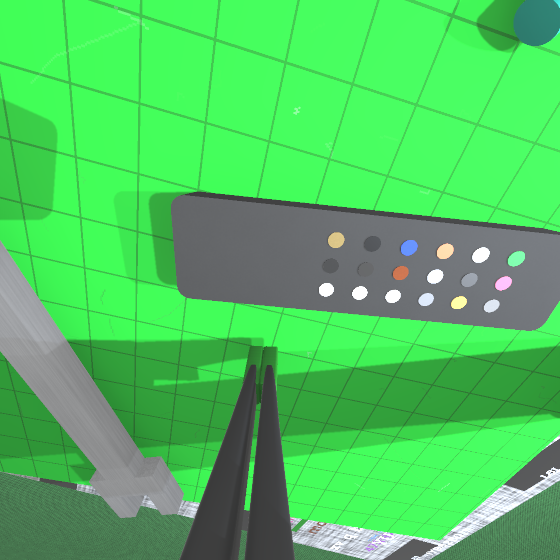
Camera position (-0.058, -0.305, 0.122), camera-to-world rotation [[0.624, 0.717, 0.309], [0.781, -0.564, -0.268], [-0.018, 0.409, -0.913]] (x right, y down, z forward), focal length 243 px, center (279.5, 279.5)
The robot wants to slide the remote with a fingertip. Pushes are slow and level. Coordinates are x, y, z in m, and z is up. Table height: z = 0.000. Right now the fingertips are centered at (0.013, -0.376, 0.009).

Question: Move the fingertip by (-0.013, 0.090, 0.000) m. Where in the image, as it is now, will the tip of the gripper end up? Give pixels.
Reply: (389, 249)

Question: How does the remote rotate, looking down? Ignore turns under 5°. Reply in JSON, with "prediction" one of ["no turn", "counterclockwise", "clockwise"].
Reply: {"prediction": "no turn"}
